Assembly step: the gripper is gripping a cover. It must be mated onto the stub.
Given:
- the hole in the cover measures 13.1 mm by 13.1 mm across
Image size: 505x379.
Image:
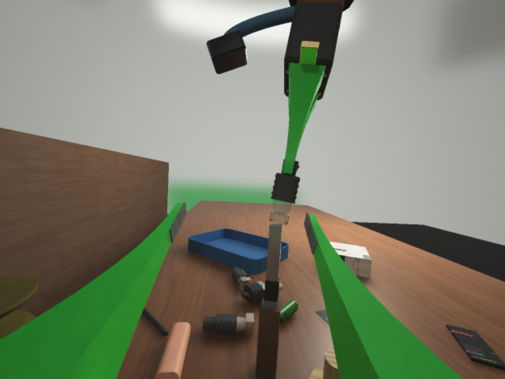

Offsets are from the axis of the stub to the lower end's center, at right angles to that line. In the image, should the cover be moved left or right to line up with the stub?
Left

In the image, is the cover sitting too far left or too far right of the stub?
Right

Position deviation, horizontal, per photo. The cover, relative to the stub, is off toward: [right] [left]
Right

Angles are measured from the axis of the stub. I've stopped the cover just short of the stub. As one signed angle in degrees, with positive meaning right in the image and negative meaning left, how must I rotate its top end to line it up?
-8°
